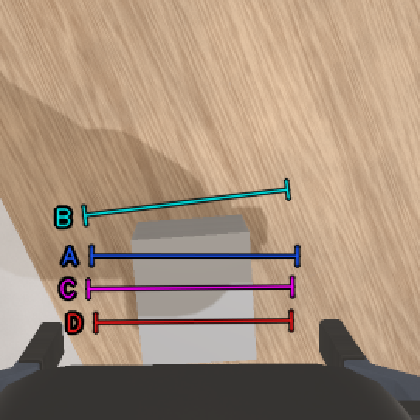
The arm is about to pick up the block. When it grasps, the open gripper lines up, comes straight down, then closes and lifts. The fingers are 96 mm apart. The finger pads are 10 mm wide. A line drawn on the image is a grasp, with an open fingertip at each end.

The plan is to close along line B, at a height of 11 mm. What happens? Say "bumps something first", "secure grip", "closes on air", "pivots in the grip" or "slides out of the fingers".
closes on air
